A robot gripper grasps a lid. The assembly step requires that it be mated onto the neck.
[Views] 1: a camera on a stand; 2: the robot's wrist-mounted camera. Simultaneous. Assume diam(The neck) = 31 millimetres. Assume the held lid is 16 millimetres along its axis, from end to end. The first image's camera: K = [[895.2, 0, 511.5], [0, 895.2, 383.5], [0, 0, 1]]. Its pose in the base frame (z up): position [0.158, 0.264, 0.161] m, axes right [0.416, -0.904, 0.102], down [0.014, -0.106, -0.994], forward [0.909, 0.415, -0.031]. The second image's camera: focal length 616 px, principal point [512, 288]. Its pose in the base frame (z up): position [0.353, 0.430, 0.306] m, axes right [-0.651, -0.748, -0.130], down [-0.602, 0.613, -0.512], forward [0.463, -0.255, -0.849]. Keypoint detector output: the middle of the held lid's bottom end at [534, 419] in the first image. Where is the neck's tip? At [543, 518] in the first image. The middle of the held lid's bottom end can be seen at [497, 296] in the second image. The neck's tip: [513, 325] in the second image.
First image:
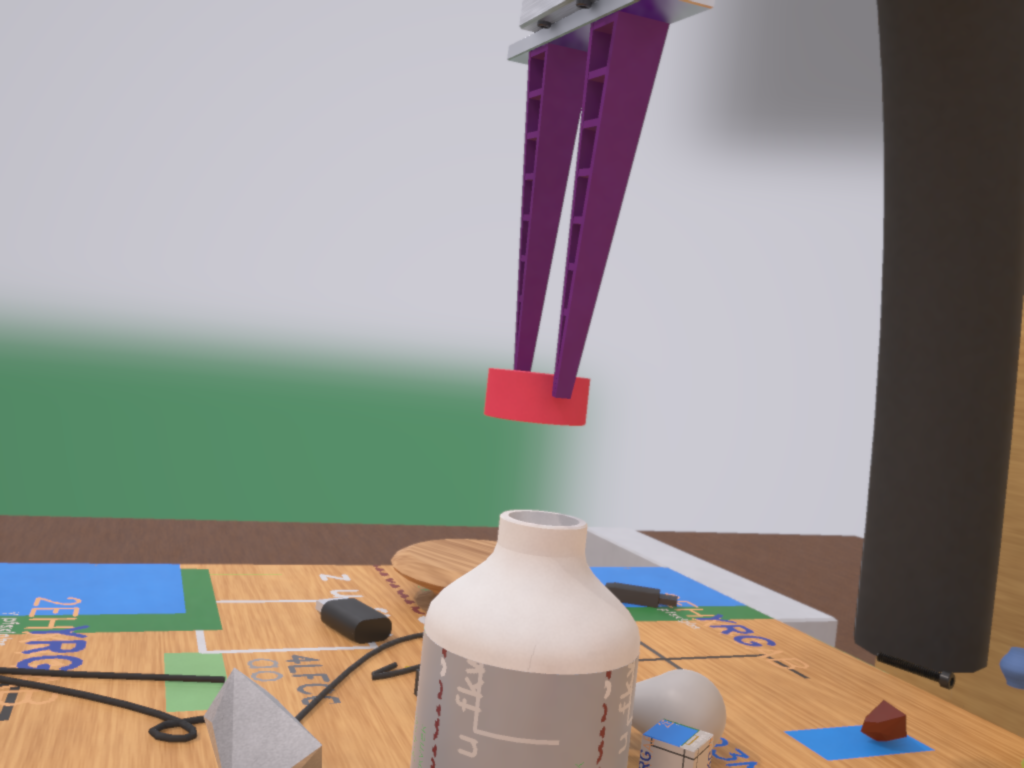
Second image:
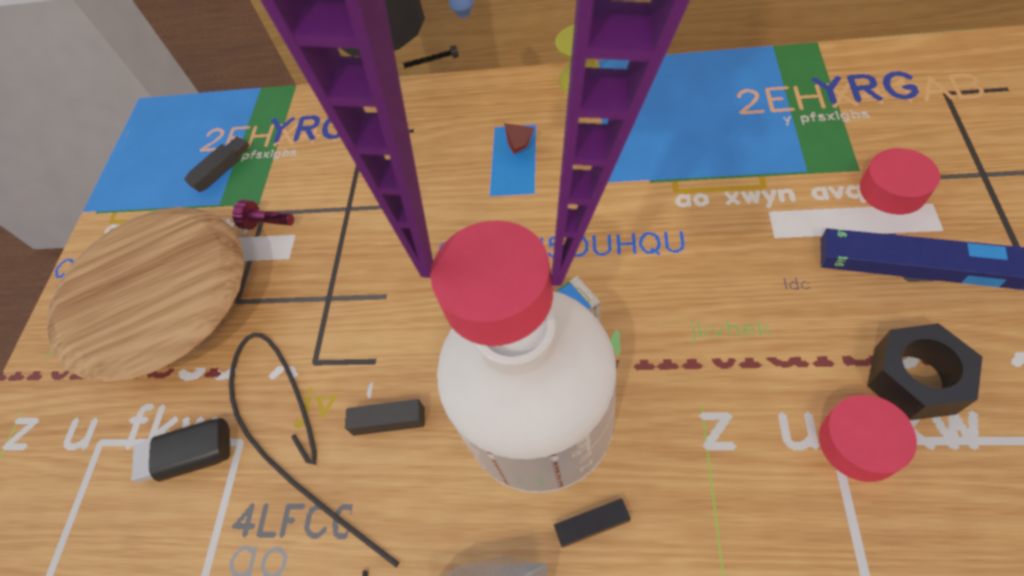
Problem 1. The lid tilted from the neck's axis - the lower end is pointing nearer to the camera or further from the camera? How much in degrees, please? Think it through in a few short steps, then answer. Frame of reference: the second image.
Lower end at [497, 296]
10 mm back along its center line: [492, 279]
If it were straight, that would be at [492, 279]
The difference has a component of 0.1 px further from the camera
At about 2.76 px/mm, that's 0.1 / 2.76 = 0.0 mm
Its top leans asin(0.0 / 10) = 0° that way
=> 0°
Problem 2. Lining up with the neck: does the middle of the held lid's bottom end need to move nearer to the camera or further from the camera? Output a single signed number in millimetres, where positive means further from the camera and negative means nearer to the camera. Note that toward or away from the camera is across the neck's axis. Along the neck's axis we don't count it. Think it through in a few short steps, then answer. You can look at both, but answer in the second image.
The second image: lower end at [497, 296], neck at [513, 325]
The first image: lower end at [534, 419], neck at [543, 518]
Let g be the gap along the axis, d the offset away from the second image's camera, and s the offset to the right in the second image
s ≈ -2.4 mm
In the second image it looks 10.3 mm out along the axis: 0.48 g + 0.88 d + 0.01 s = 10.3
In the first image it looks 33.5 mm out along the axis: 0.98 g + 0.12 d - 0.13 s = 33.5
Solving: g = 34.7 mm, d = -7.2 mm
=> 7.2
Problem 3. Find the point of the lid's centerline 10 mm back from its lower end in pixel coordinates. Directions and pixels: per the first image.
[537, 391]
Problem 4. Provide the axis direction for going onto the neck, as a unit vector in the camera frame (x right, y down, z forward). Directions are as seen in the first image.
[-0.10, 0.99, 0.03]
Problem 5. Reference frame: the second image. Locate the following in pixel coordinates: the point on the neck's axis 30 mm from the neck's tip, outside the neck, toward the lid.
[501, 283]
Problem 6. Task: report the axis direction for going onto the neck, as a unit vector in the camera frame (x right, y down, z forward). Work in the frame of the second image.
[0.13, 0.51, 0.85]
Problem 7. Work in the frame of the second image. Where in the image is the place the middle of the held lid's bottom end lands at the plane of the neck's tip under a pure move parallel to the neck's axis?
[511, 343]
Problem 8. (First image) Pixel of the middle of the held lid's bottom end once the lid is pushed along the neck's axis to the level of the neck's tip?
[524, 517]
